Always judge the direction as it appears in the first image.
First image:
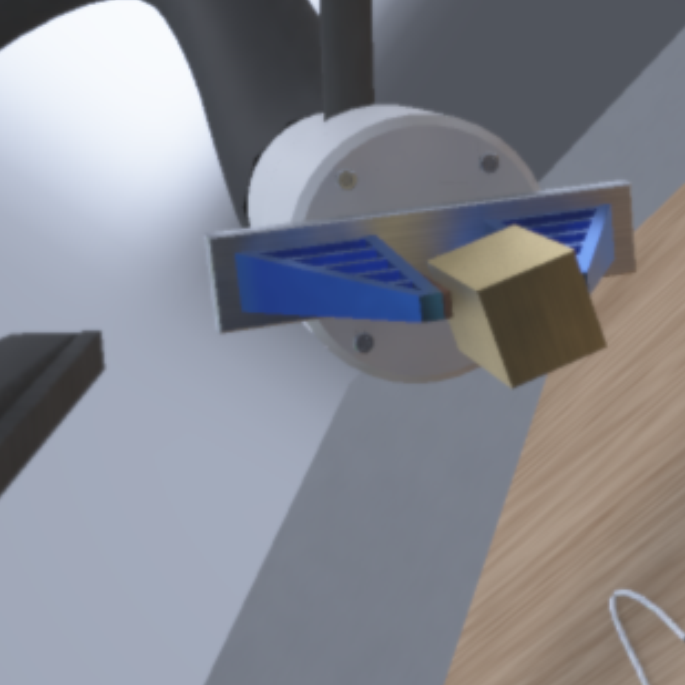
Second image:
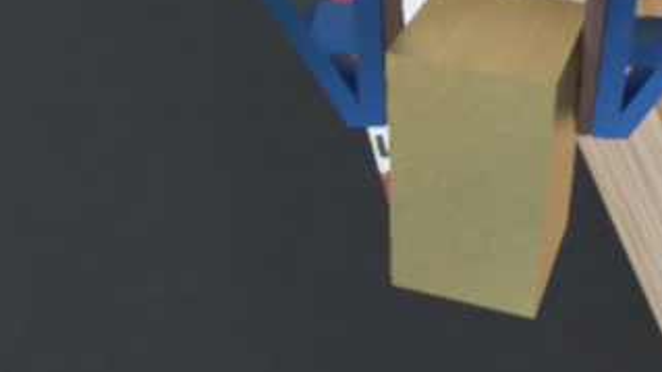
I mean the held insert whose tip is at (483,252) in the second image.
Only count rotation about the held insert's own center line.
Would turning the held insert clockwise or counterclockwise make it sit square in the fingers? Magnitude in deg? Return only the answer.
clockwise, 15 deg

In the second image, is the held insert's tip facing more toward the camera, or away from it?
away
